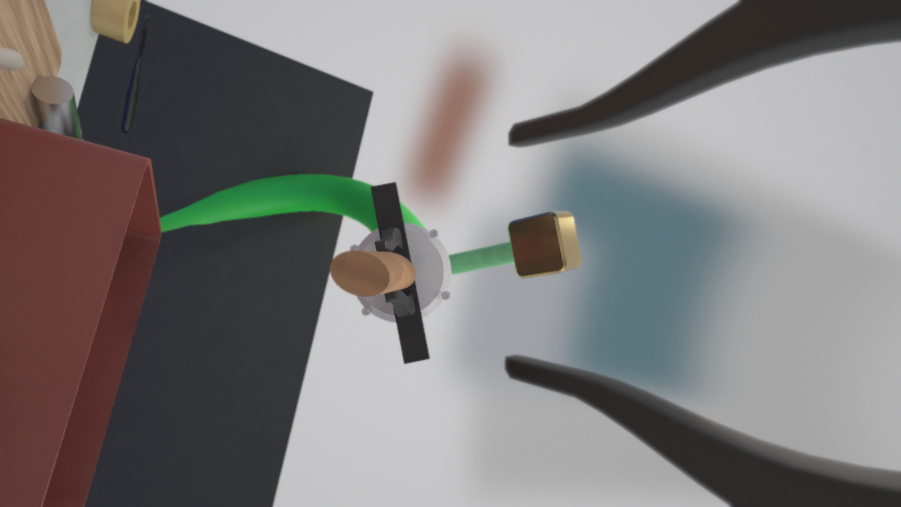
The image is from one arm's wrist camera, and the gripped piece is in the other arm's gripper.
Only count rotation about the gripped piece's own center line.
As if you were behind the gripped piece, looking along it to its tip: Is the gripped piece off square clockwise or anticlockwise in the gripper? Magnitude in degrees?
anticlockwise, 27°
